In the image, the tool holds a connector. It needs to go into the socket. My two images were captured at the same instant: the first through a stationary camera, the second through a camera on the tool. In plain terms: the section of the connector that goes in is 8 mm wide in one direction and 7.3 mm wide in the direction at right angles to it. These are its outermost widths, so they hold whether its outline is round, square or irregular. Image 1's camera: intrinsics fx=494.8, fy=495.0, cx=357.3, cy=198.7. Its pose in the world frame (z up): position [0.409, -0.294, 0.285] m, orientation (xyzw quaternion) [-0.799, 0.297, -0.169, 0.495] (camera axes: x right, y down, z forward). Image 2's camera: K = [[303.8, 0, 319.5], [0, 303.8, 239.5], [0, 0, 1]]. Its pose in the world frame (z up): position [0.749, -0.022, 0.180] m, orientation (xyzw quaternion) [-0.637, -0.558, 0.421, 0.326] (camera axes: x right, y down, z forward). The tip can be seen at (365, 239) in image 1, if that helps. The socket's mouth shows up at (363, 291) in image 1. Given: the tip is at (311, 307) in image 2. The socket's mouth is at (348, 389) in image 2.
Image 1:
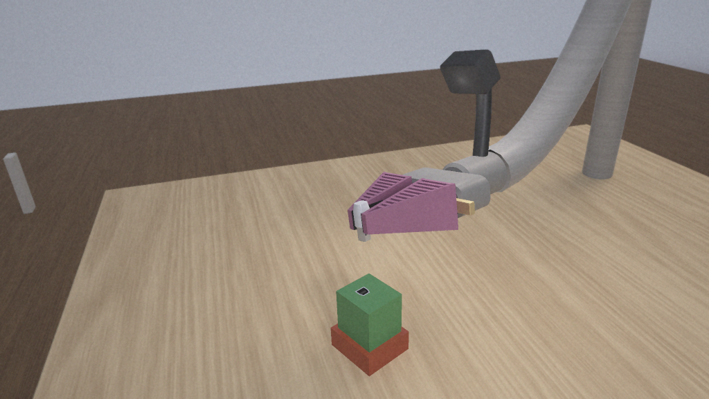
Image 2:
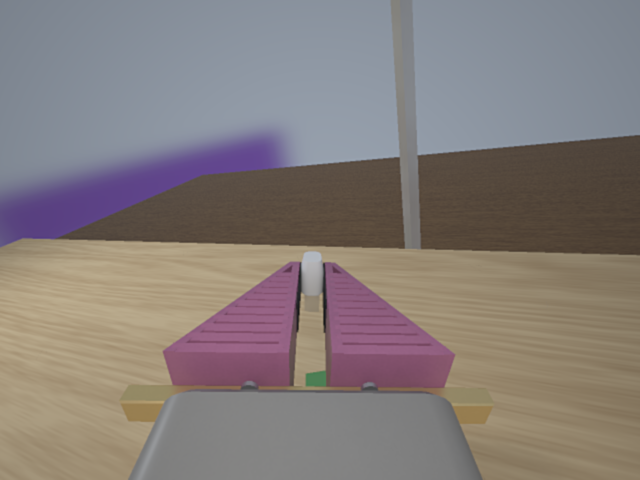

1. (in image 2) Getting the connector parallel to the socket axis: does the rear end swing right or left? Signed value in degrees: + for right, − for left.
-11
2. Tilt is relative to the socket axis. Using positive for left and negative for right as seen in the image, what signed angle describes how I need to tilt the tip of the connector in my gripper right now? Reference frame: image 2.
-11°
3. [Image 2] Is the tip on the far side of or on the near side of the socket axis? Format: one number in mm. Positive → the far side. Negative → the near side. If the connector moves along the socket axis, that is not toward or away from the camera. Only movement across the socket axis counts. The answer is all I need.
6.4
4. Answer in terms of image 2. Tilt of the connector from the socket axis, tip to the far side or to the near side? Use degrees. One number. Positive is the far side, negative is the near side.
3
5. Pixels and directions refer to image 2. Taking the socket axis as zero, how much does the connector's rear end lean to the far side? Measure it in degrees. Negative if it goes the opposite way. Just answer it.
-3
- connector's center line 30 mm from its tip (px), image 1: (360, 203)
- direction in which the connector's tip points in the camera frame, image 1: [0.12, 0.95, 0.28]
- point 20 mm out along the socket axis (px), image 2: (343, 365)
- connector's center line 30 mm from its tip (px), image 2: (312, 257)
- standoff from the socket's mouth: 59.1 mm
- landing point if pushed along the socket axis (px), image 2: (329, 384)
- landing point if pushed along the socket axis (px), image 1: (366, 300)
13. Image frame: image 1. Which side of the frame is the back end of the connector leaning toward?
Left
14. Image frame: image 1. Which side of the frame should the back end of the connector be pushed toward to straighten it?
Right
